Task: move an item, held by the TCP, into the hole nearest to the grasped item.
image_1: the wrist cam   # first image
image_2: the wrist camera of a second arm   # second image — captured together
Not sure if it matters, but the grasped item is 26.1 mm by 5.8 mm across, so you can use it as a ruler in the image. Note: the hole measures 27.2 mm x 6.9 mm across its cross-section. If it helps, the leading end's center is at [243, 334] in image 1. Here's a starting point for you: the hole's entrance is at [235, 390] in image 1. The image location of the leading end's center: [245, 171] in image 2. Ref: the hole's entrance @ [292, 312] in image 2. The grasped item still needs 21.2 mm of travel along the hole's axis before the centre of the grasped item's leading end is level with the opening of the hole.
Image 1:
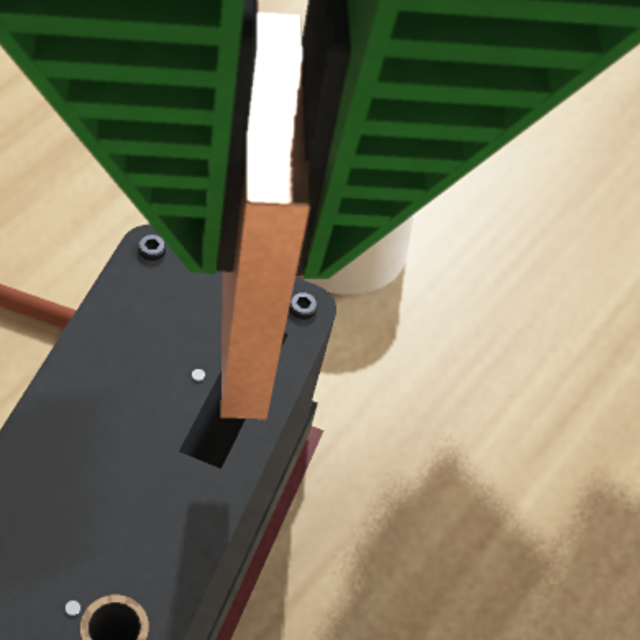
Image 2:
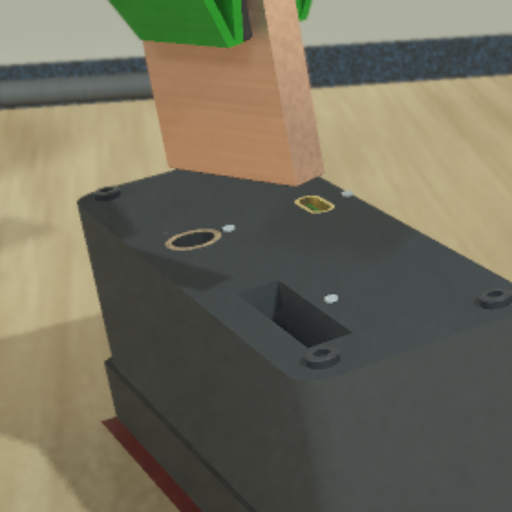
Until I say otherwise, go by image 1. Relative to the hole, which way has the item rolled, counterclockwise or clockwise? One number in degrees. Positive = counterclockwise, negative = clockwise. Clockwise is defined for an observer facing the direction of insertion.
23
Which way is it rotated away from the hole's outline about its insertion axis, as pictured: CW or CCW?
CCW
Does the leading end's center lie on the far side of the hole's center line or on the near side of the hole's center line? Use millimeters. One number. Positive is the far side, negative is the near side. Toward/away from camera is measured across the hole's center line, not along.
-5.1
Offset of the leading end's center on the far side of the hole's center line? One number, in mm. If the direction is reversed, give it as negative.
-5.1
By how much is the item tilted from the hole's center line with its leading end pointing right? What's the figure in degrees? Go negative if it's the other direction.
0
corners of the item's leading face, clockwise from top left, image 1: [222, 256], [263, 259], [266, 420], [220, 418]
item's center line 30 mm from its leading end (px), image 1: [267, 161]
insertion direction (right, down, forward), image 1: [-0.07, 0.44, 0.89]
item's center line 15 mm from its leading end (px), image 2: [226, 70]
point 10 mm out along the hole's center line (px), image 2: [280, 249]
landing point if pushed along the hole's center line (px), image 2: [270, 306]
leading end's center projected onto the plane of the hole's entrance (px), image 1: [231, 418]
